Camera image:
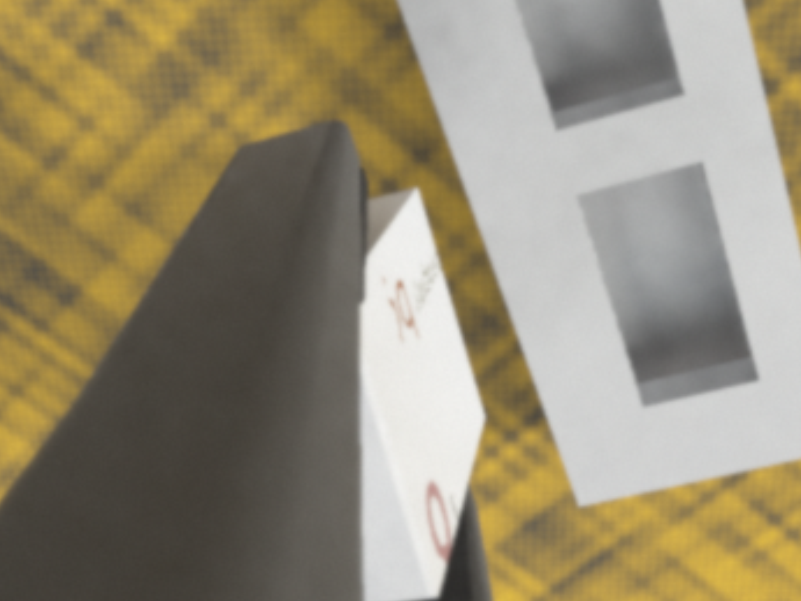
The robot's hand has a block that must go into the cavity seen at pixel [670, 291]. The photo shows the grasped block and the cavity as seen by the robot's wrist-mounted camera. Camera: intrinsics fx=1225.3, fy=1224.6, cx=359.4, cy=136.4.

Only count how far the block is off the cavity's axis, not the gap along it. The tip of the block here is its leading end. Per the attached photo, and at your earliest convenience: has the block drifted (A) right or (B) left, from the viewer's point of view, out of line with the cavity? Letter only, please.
B
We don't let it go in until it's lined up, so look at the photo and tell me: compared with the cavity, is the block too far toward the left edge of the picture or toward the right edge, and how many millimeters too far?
Toward the left edge, 32.4 mm
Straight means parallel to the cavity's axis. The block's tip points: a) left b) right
b
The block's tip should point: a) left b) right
a
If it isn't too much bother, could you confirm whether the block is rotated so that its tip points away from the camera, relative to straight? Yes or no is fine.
Yes
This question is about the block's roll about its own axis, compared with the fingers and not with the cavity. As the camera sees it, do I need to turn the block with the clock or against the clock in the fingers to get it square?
with
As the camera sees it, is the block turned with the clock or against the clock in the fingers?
against
